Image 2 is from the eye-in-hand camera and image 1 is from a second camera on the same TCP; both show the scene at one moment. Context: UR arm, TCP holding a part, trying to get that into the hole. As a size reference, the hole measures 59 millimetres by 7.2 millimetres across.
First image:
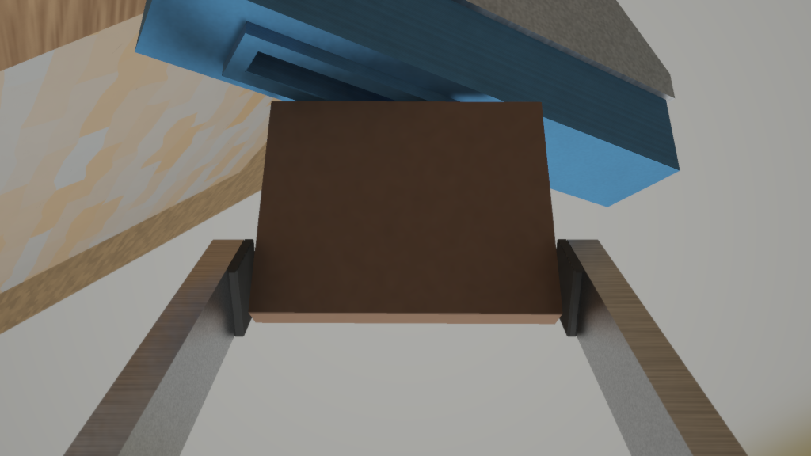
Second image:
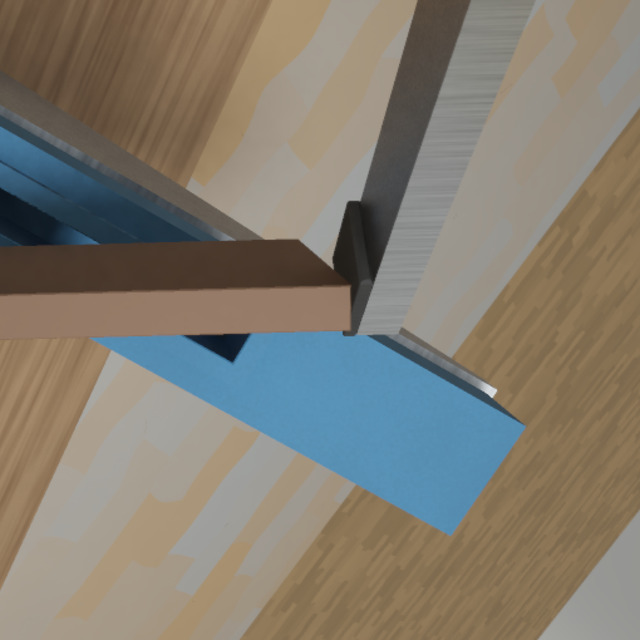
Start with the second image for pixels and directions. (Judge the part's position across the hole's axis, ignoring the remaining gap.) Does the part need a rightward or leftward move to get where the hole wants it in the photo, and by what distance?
Leftward, 5.8 mm
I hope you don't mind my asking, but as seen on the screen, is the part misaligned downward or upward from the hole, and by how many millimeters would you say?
Upward, 1.7 mm
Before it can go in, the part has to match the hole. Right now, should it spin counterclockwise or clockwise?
clockwise
